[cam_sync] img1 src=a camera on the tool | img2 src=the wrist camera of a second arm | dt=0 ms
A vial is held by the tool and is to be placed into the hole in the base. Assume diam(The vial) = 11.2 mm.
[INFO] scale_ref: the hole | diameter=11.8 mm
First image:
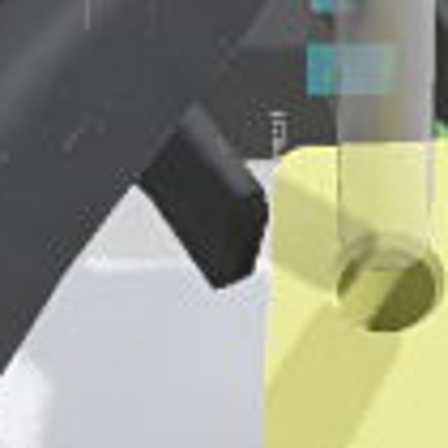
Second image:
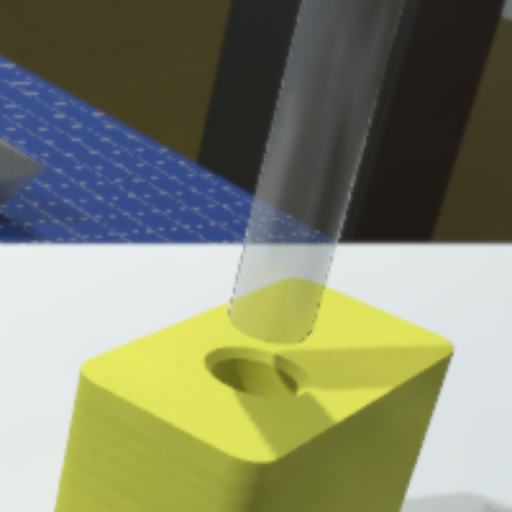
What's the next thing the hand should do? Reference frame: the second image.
It's lined up and straight, so guide it straight in.
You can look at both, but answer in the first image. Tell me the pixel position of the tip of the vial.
(386, 235)
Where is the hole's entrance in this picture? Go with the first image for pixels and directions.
(386, 280)
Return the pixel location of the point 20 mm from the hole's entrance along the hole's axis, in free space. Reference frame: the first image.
(385, 140)
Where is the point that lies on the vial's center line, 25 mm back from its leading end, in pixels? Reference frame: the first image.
(384, 53)
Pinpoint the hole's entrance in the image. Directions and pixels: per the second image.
(257, 371)
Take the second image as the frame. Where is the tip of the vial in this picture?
(268, 326)
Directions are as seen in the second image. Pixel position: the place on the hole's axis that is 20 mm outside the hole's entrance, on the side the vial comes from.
(293, 230)
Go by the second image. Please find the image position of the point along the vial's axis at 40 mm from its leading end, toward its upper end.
(348, 15)
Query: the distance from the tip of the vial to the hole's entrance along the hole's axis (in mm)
6.6 mm
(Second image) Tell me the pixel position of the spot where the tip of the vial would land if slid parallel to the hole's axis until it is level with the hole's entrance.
(257, 371)
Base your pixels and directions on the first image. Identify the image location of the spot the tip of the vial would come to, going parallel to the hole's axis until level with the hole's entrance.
(386, 280)
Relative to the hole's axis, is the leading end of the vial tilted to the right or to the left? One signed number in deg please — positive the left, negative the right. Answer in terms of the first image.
0
